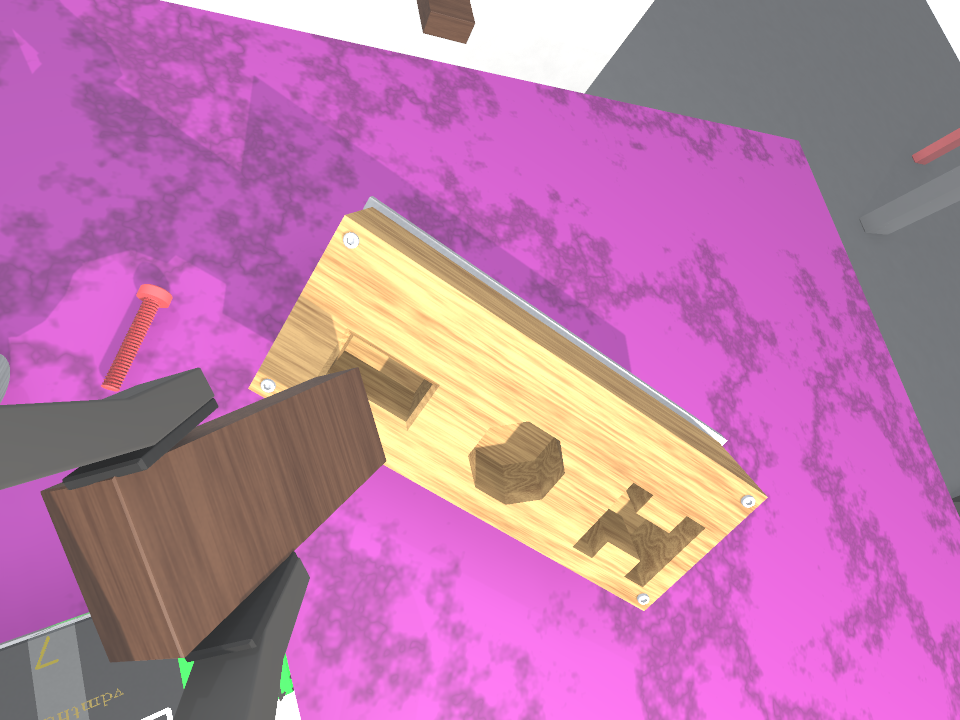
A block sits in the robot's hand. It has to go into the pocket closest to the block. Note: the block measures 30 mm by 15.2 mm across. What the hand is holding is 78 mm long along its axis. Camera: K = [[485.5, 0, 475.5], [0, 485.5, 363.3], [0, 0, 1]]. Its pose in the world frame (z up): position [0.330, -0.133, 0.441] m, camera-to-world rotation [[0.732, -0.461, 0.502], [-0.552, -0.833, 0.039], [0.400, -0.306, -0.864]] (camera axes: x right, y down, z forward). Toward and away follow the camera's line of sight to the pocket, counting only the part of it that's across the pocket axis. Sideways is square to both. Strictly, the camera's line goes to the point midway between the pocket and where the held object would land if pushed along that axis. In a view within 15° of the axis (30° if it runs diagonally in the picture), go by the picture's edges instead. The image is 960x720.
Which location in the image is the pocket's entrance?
(378, 381)
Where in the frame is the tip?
(351, 418)
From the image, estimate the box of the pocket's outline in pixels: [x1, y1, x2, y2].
[324, 335, 432, 424]
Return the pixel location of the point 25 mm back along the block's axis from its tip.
(305, 448)
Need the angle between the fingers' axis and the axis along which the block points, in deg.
15.6
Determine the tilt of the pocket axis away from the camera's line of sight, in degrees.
26.1
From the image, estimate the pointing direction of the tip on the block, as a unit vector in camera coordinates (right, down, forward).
[0.22, -0.20, 0.95]
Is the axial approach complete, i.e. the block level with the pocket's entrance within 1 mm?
no
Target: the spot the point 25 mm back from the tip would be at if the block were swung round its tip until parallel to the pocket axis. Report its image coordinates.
(327, 464)
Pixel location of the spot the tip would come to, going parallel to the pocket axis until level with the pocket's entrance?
(368, 386)
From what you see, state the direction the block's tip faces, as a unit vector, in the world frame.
[0.73, 0.08, -0.68]
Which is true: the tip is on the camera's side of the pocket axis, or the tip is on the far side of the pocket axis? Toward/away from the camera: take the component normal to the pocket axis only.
far side
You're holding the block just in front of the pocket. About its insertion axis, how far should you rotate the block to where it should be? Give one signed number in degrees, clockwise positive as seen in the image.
-39.6°
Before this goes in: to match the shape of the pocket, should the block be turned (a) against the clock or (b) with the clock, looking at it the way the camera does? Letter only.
a
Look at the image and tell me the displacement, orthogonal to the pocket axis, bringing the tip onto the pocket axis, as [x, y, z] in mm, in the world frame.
[3.0, -0.6, 2.5]
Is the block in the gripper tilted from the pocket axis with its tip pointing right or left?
right
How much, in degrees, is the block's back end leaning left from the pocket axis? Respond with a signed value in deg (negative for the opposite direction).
15.4
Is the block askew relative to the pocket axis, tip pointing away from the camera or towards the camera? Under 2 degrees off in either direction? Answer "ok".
away
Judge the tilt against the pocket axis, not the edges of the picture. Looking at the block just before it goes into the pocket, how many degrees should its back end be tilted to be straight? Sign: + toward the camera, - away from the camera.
-2.4°
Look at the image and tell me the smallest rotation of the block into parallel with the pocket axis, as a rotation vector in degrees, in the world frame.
[10, 4, 11]
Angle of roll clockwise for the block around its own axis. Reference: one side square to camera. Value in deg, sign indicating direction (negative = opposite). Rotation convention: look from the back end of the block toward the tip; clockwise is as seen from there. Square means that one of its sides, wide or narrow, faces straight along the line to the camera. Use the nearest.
19.0
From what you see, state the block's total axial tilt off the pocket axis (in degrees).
15.6
